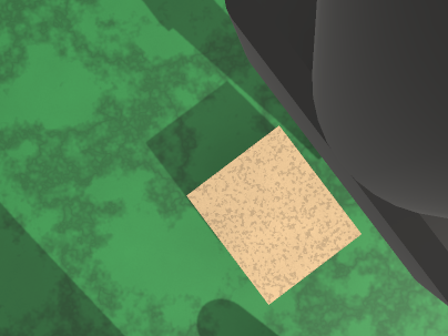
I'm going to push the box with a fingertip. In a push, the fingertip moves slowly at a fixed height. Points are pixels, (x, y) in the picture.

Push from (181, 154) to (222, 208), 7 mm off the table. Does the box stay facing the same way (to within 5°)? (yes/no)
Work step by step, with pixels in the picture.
In the picture, it goes mostly down.
The center of mass is at (276, 213).
The push's line passes left of the center of mass.
Pushing down, left of the center of mass, turns it counterclockwise.
Answer: no
